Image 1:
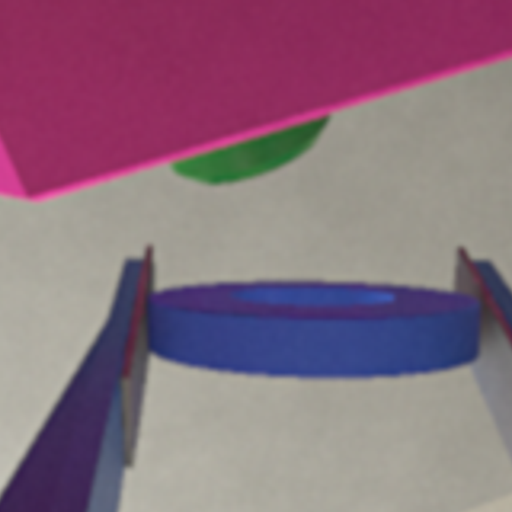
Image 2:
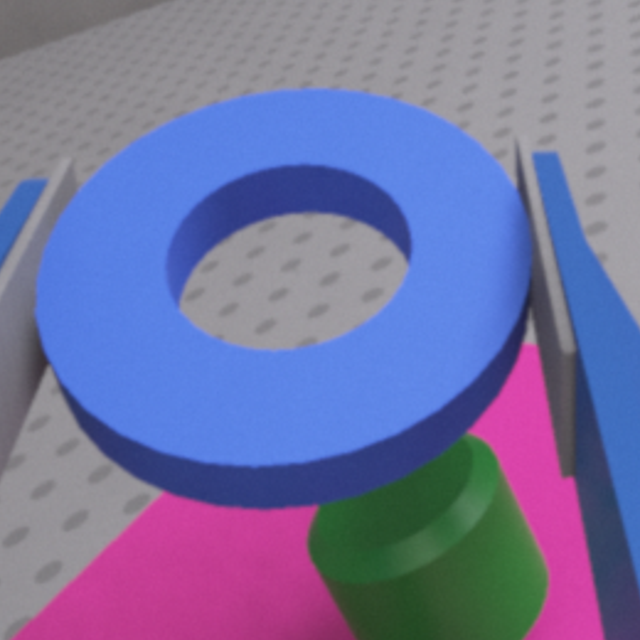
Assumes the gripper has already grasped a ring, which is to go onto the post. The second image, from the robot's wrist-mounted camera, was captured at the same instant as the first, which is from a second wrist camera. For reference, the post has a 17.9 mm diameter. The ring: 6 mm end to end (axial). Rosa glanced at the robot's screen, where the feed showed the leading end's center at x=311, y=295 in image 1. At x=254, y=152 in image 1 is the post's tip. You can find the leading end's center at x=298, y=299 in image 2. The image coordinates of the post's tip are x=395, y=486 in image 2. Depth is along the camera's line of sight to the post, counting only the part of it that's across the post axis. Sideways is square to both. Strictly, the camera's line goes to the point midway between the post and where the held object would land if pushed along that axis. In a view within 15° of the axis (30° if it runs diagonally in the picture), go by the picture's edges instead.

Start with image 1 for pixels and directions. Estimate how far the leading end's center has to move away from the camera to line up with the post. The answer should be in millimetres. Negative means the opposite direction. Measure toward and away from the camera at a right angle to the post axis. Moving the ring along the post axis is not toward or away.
-1.6

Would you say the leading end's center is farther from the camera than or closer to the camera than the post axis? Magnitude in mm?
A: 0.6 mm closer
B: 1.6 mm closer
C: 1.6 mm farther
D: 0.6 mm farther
C

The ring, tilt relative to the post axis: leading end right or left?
Right

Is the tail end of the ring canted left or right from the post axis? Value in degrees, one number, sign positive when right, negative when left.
-20

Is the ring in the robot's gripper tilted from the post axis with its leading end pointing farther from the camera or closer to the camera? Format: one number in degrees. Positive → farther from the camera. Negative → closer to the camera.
21

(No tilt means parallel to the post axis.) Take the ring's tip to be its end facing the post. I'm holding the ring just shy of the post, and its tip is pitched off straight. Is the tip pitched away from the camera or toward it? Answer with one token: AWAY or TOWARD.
AWAY
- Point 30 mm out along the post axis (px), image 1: x=334, y=379
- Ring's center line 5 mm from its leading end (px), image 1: x=310, y=338
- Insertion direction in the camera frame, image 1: [-0.33, -0.85, -0.41]
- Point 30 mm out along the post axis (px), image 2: x=245, y=195
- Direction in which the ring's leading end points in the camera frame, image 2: [-0.03, 0.74, 0.67]
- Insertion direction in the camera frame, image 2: [0.34, 0.86, 0.37]
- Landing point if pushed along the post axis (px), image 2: x=389, y=476
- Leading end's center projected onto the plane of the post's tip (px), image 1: x=259, y=146

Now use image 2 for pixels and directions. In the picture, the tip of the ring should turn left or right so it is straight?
right

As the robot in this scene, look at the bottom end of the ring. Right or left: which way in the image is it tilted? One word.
left
